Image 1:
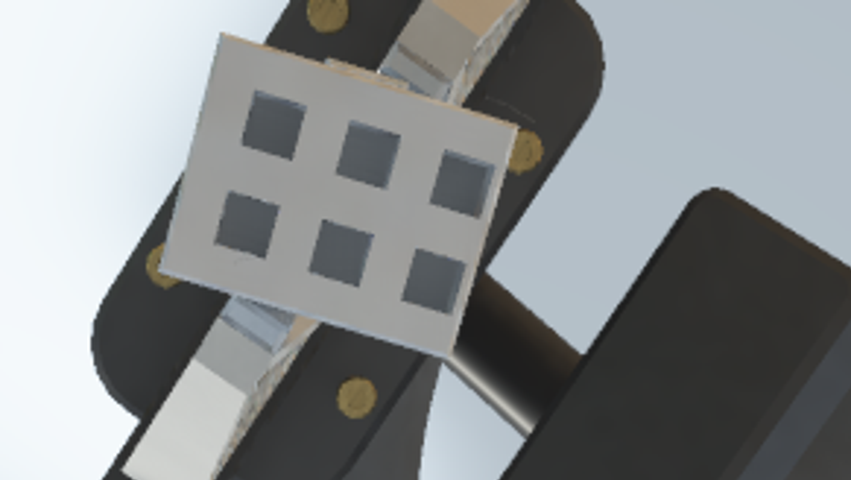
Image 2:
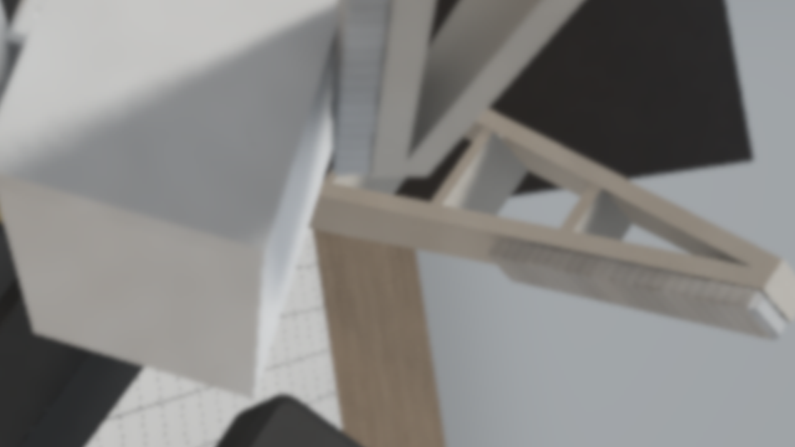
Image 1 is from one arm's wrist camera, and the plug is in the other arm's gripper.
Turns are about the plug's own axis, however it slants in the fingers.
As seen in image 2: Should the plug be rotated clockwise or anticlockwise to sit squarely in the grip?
Anticlockwise

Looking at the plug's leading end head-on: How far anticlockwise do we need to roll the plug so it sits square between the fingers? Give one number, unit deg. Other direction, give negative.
-18

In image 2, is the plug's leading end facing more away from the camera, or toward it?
Away

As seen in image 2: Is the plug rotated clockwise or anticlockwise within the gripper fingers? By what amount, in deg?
Clockwise, 18°

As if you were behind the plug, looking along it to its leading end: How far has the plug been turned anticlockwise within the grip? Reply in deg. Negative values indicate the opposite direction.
-18
